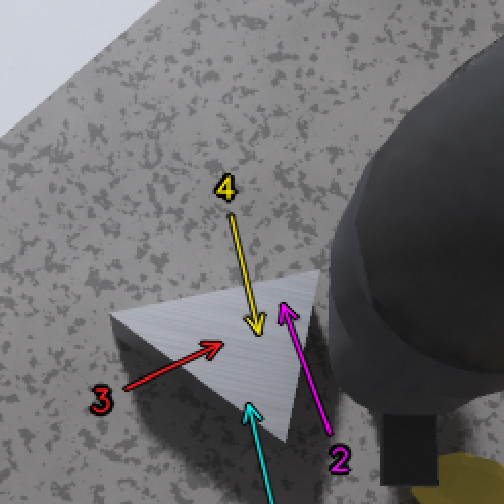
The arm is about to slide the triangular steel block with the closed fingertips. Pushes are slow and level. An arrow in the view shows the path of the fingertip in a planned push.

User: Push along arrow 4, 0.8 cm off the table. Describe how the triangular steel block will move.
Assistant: It slides, and turns clockwise by about 20° (seen from above).
